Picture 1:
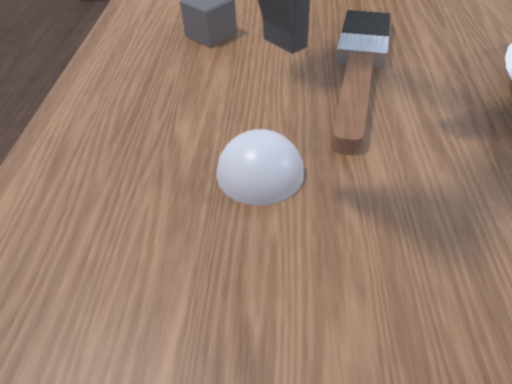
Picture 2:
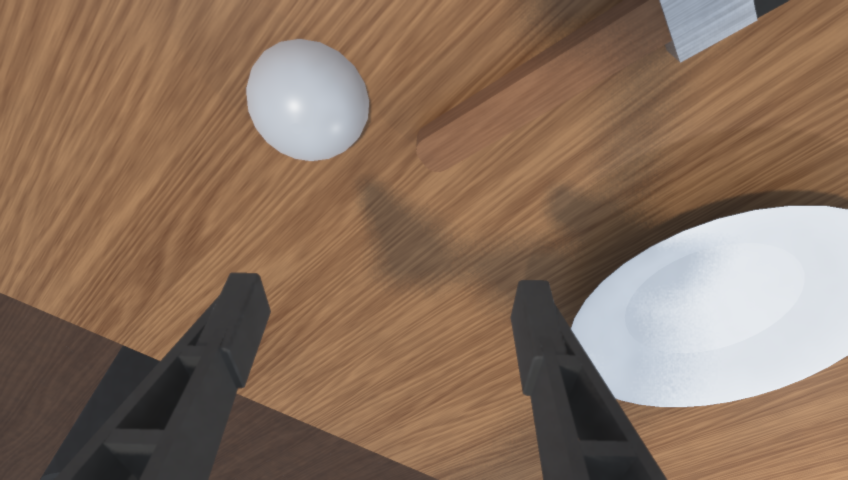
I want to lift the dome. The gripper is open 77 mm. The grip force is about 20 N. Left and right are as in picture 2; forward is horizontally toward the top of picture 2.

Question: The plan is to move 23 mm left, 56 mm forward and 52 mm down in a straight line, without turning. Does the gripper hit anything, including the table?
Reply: No
